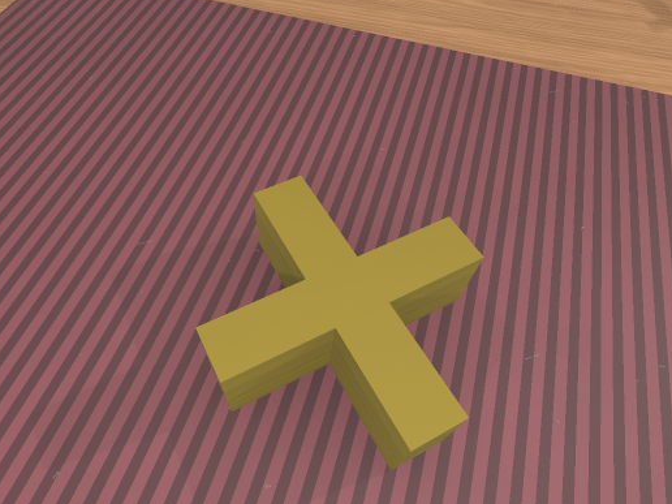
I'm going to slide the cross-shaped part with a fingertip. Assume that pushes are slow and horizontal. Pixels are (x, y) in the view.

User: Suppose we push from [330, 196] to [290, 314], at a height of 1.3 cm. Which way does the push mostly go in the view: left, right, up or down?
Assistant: down

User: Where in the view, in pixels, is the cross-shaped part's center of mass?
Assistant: [342, 312]

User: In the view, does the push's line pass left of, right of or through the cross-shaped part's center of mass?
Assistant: Left of it

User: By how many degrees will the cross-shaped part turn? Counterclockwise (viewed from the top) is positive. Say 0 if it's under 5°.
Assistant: 36
